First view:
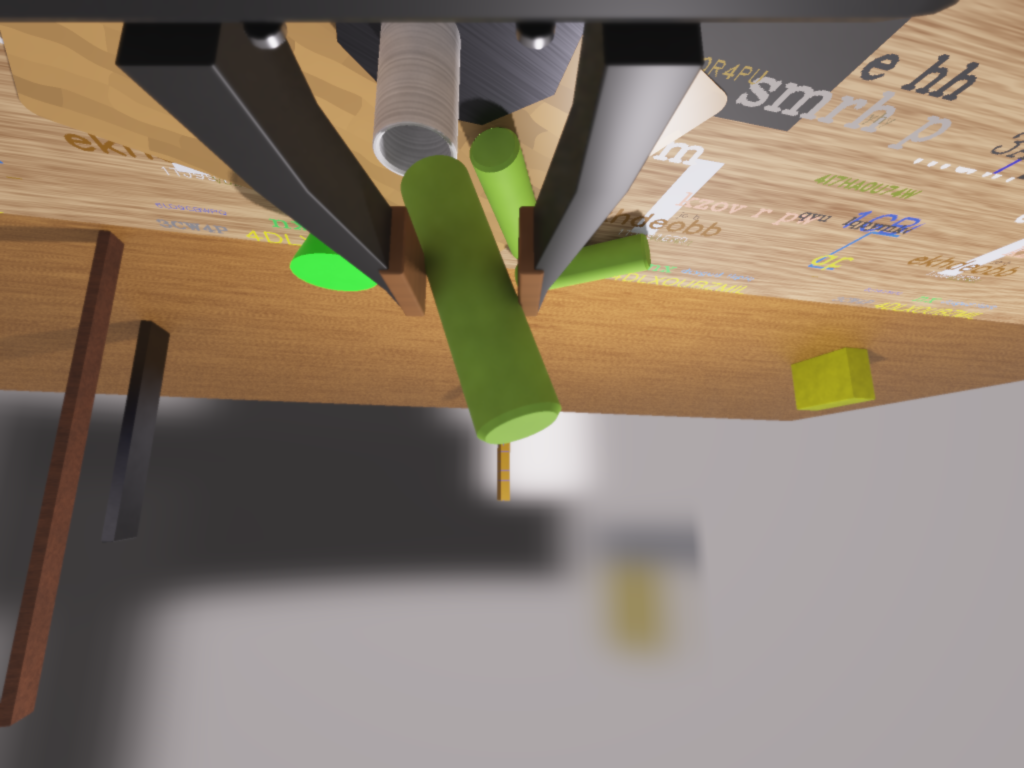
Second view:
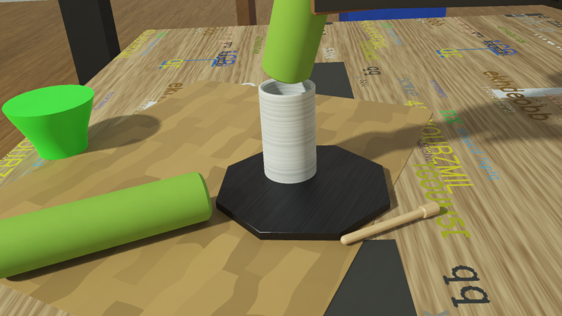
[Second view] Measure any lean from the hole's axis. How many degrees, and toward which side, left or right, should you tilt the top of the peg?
14 degrees, left

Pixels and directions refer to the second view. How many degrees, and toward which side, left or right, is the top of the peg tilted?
14 degrees, right

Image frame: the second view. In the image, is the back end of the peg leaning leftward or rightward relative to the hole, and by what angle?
Rightward, 14°

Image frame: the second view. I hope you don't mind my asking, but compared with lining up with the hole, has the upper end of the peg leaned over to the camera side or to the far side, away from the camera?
Camera side

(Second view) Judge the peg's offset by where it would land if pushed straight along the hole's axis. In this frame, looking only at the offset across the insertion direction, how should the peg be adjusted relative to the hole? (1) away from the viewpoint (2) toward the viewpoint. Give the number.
1

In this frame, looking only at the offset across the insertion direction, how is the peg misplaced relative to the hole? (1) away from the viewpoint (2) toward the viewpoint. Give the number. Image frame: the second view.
2
